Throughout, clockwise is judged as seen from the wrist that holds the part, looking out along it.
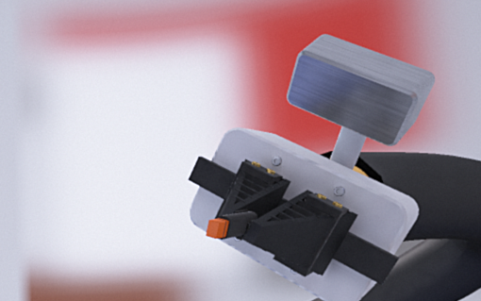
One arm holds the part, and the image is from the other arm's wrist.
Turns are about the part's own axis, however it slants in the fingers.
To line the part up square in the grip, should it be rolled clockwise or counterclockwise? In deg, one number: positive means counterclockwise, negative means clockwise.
14
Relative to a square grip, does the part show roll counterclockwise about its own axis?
No
